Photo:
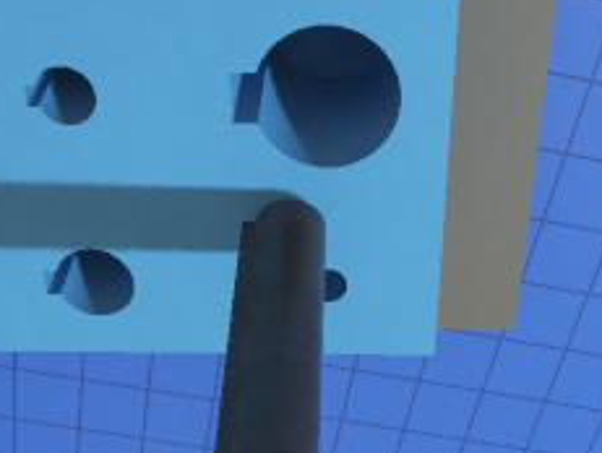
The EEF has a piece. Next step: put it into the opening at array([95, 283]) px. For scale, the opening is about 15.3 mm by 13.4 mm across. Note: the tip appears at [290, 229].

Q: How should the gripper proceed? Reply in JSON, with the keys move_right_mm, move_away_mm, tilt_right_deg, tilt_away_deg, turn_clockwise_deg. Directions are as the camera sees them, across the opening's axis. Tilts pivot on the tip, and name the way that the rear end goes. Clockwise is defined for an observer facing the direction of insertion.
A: {"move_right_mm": -29.5, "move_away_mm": 20.5, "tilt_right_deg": -2, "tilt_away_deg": -5, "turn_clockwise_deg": 1}
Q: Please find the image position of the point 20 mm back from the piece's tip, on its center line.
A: [284, 306]
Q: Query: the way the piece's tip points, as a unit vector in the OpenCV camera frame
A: [0.00, -0.72, 0.70]
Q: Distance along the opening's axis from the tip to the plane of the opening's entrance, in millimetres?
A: 1.9 mm
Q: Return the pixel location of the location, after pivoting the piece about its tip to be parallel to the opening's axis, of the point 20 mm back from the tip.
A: [284, 296]
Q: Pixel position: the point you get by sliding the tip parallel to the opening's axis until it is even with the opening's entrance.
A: [290, 223]
